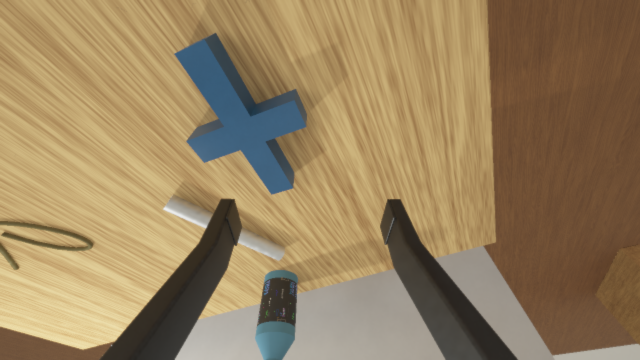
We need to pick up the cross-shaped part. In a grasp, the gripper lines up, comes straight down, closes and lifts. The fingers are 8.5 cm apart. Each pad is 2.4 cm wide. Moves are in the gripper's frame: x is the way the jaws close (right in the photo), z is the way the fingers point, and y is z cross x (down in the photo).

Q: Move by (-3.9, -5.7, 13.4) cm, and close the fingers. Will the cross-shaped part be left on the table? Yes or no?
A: Yes
